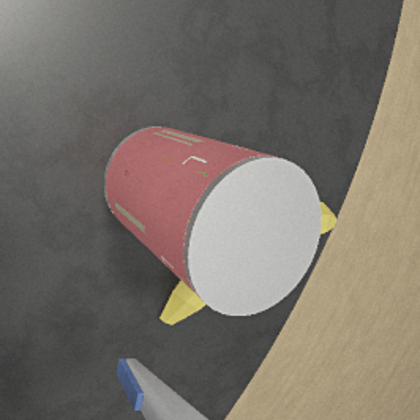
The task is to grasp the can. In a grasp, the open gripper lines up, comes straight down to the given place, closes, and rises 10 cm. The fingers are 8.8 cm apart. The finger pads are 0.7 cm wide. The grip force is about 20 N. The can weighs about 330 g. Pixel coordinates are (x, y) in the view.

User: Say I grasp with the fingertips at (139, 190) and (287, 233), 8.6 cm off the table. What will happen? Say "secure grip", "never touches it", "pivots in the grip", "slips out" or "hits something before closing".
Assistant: secure grip
